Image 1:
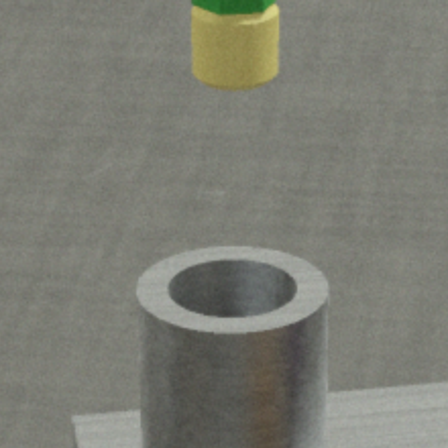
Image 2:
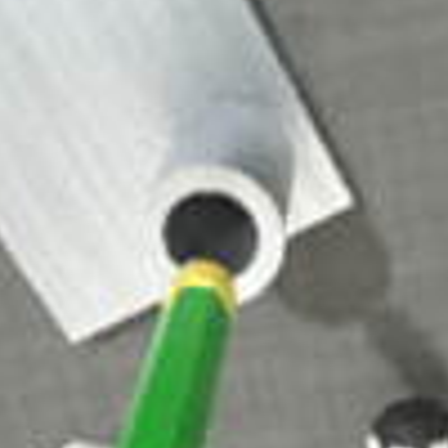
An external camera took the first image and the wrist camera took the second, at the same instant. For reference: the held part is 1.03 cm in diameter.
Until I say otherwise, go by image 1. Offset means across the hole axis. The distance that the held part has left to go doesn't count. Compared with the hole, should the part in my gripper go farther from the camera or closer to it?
It should go farther from the camera.
